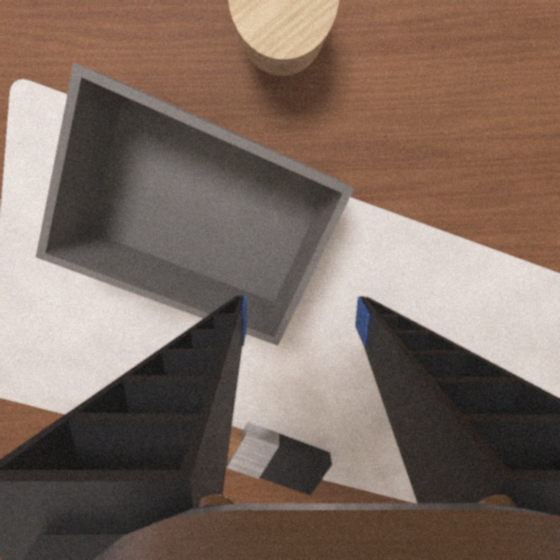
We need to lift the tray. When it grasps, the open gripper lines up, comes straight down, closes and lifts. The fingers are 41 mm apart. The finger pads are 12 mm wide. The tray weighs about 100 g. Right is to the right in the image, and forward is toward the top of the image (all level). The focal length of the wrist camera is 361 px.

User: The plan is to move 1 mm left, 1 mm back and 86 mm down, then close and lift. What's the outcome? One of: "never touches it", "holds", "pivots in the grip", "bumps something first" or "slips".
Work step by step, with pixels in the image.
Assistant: Open fingertips: (256, 249) and (324, 250)
Their height above the table: 9 mm
Way in: clear.
The fingers overlap it by 40 mm from their tips.
Width at the pads: 11 mm
Once gripped, the pads press on it head-on.
Weight: about 100 g
Center of mass: (202, 212), 62 mm horizontally from the middle of where it's gripped
The pads can hold that.
Answer: holds

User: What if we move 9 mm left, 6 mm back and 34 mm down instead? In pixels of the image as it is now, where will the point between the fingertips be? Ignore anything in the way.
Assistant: (276, 291)

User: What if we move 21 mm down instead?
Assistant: (298, 290)
